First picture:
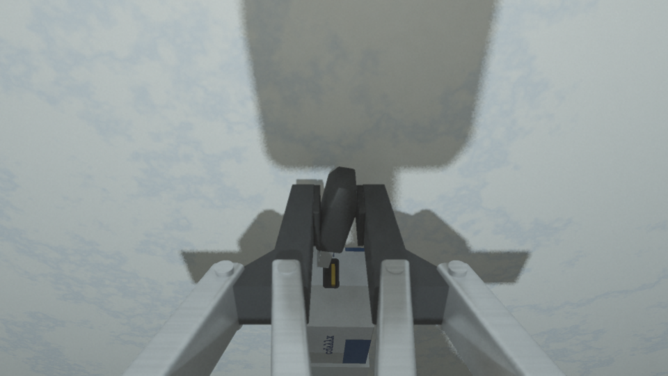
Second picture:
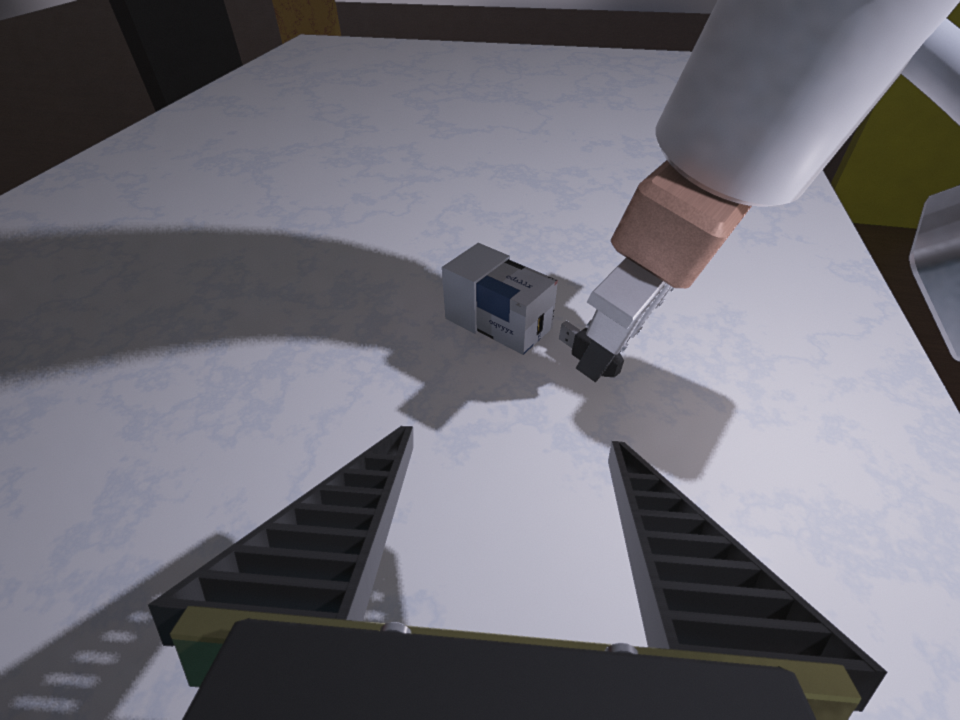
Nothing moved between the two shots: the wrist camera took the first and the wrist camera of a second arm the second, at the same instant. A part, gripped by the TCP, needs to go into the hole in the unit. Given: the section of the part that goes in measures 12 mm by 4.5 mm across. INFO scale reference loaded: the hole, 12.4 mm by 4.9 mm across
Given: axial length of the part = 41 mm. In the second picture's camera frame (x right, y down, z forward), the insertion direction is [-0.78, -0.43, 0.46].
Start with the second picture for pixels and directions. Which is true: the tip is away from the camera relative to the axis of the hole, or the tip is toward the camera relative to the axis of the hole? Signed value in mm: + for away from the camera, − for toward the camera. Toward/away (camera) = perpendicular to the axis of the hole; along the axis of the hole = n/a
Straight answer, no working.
2.5
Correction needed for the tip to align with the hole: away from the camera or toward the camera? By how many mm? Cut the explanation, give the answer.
2.5 mm toward
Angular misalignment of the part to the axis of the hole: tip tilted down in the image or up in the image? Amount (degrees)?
9° up
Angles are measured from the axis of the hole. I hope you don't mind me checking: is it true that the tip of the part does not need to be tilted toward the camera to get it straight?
No
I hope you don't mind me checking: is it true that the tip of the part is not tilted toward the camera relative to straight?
Yes
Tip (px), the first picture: [322, 254]
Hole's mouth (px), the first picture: [331, 272]
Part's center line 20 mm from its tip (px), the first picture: [333, 220]
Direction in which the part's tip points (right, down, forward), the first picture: [-0.20, 0.71, 0.68]
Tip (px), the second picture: [562, 329]
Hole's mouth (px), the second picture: [540, 324]
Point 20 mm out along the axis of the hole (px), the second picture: [570, 338]
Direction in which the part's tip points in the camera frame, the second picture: [-0.66, -0.55, 0.51]
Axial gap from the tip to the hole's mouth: 12.7 mm
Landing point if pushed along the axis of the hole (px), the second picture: [543, 321]
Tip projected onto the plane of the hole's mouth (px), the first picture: [322, 272]
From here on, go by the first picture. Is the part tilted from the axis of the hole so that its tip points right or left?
Left
